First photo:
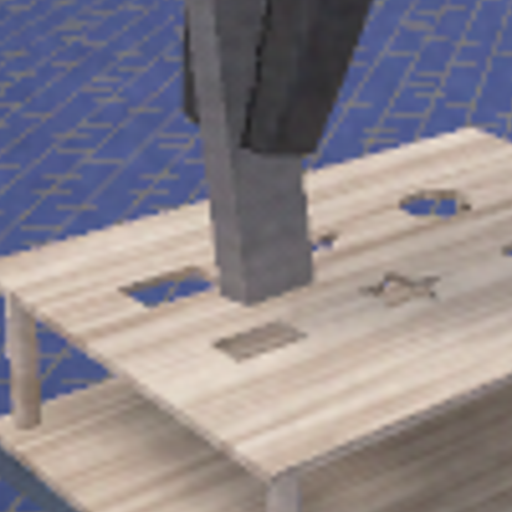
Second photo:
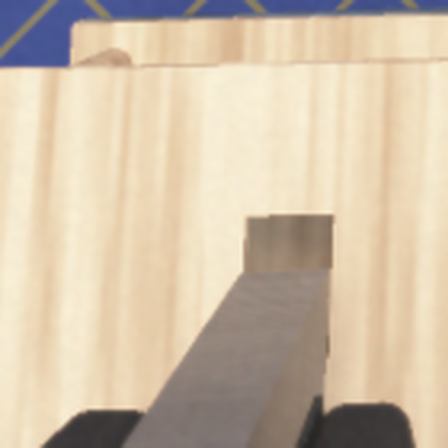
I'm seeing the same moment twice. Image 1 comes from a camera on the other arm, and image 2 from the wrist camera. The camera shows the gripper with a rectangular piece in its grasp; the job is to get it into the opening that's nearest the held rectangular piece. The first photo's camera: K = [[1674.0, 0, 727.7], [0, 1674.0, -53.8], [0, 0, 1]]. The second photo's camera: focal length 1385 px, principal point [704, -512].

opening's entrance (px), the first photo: [260, 340]
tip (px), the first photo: [268, 289]
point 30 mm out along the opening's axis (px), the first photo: [255, 172]
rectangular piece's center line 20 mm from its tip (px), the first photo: [255, 176]
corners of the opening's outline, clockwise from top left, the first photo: [208, 343], [280, 318], [310, 336], [238, 362]
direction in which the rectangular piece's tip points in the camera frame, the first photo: [0.06, 0.98, 0.18]
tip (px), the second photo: [281, 345]
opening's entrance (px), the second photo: [286, 286]
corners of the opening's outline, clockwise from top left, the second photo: [245, 215], [333, 213], [328, 358], [238, 361]
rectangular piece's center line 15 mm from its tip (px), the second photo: [251, 405]
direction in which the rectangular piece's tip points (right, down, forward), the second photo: [-0.12, 0.25, 0.96]
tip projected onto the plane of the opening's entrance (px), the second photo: [302, 316]
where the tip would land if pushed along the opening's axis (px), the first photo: [268, 331]
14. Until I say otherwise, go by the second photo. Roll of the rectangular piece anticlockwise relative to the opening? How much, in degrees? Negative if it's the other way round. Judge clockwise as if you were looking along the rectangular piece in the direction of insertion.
0
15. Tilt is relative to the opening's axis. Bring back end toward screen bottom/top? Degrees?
Toward screen bottom, 2°
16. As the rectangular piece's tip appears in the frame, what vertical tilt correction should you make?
Tip tilted up
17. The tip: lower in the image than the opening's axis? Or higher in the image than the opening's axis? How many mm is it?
2.8 mm lower
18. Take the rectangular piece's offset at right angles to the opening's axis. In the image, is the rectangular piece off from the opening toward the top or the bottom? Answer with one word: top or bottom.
bottom
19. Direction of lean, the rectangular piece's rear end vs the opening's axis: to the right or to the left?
right
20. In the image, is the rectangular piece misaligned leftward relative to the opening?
No
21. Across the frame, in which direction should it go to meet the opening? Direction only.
left
